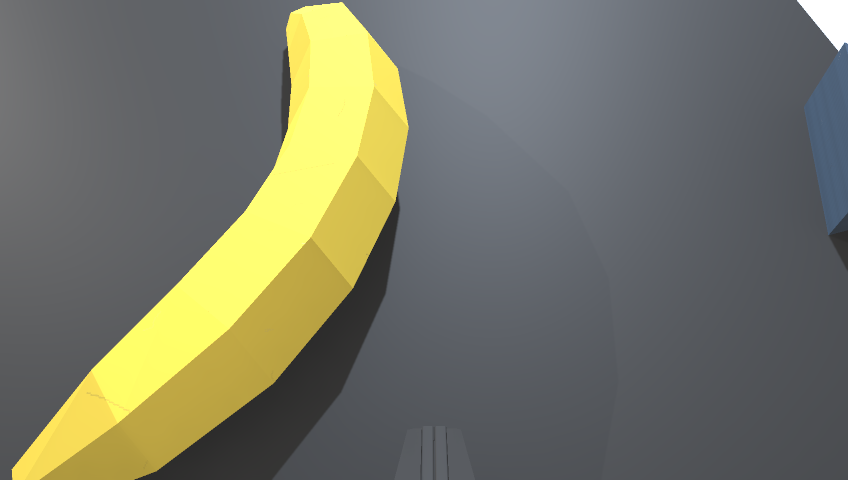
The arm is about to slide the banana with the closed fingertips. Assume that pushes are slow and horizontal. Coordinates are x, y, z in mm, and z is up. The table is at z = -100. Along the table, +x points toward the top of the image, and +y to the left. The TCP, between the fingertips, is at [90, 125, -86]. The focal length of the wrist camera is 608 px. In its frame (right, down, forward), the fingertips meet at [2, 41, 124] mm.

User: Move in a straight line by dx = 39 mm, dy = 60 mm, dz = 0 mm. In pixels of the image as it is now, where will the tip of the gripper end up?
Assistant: [183, 283]

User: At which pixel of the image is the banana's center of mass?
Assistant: [297, 188]

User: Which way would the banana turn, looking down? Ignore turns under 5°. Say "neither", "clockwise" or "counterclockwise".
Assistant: clockwise

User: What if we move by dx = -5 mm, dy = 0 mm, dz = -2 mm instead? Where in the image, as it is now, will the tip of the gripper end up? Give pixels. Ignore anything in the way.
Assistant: [434, 471]

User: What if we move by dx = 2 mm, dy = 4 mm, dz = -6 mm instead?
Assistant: [414, 443]

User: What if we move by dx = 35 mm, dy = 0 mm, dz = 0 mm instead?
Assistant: [432, 294]

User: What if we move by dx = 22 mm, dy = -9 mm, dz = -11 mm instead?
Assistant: [472, 363]
